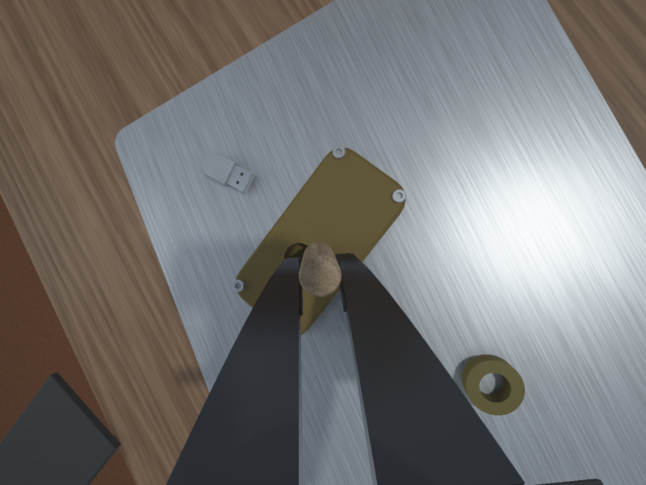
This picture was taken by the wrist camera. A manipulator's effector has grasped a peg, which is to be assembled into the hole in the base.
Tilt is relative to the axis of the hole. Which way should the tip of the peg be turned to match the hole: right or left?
Right

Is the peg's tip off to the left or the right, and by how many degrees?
The left, 12.4°

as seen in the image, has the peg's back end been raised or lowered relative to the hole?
it's been lowered.

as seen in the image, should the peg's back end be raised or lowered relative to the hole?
it should be raised.
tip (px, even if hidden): [318, 257]
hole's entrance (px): [298, 258]
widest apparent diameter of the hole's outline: 31 px
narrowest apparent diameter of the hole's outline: 29 px
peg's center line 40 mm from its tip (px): [319, 272]
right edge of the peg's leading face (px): [332, 256]
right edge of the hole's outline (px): [313, 258]
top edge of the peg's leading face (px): [318, 243]
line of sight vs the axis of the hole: 15.4 degrees
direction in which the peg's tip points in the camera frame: [-0.03, -0.10, 0.99]
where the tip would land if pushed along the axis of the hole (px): [320, 257]
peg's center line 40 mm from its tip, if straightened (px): [297, 258]
